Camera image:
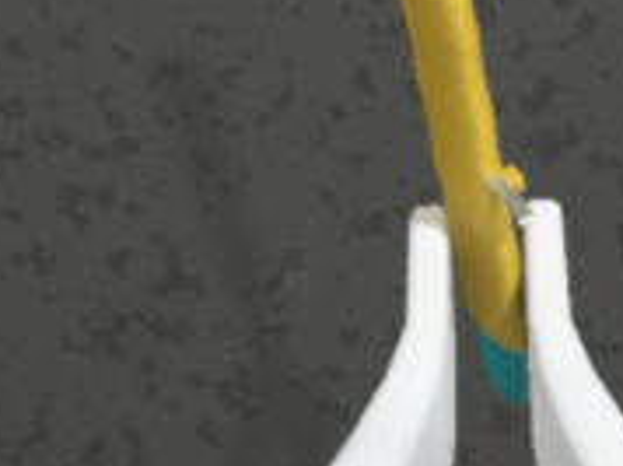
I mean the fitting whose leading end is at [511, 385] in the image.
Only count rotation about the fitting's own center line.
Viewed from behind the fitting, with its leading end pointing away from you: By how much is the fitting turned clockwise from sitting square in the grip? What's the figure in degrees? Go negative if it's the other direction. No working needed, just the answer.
-22

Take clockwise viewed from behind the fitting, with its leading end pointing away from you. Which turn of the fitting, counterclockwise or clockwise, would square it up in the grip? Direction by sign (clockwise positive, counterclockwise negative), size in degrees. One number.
22
